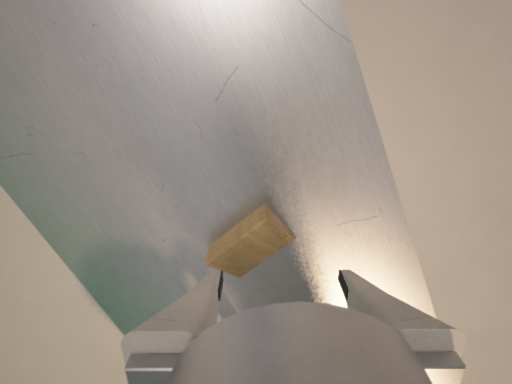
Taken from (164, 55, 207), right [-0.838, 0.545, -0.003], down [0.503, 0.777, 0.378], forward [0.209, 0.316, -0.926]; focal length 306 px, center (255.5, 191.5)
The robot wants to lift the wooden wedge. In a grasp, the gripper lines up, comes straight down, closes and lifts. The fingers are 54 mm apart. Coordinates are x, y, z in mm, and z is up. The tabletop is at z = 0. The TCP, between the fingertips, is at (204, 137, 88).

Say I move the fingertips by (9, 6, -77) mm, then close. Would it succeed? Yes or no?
No

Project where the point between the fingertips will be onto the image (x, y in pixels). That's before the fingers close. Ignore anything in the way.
(267, 218)

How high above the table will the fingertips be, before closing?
11 mm

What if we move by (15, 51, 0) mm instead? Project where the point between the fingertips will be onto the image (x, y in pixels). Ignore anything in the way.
(305, 354)

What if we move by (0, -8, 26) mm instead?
(274, 302)

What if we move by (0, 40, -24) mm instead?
(313, 296)
